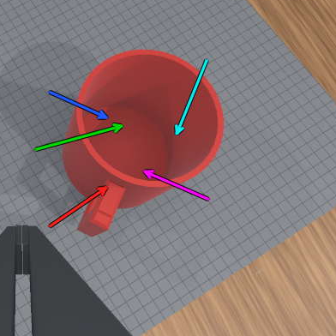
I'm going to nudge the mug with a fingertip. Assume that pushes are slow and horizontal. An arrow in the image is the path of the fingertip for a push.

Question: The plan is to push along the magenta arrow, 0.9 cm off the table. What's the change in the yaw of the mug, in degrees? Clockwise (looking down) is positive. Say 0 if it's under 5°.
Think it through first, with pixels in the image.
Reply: The push goes from [207, 199] to [145, 171].
In the image, it goes mostly left.
The center of mass is at [124, 147]. Projected to the push's height, it's at [115, 158].
The push's line passes through the center of mass.
Pushing left, through the center of mass, slides it with almost no turn.
Answer: 0
